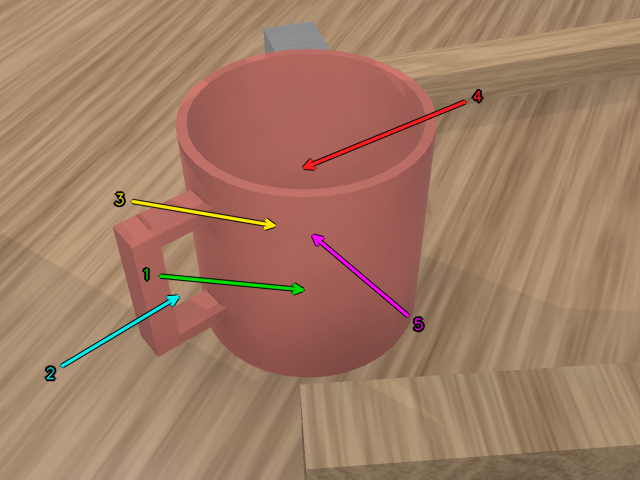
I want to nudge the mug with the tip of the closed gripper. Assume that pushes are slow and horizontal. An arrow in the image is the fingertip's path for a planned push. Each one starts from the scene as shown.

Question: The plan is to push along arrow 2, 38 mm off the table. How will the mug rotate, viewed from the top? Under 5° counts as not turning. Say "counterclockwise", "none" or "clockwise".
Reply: none

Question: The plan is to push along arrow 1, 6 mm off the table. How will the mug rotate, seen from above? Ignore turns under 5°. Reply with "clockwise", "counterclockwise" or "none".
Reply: none

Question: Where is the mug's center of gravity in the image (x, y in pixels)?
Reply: (296, 233)
